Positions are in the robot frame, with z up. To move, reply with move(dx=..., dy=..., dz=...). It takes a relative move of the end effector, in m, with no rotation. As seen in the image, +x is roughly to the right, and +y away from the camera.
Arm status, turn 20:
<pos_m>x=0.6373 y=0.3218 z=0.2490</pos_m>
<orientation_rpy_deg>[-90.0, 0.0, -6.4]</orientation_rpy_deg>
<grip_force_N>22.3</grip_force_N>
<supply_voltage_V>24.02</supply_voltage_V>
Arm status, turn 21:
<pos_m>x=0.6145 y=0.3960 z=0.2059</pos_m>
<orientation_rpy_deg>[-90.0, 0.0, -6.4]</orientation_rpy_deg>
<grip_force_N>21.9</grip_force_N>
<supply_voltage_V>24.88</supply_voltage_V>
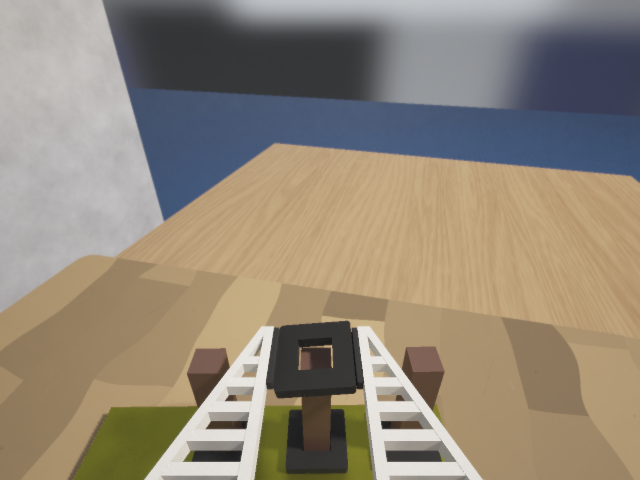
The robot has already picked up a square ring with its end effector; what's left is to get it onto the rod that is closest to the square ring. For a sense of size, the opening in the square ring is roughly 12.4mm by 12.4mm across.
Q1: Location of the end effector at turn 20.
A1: x=0.6373 y=0.3218 z=0.2490

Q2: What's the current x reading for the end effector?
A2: 0.6145

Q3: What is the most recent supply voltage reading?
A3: 24.88 V

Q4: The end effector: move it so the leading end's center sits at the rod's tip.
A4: move(dx=0.0003, dy=0.0034, dz=-0.0035)
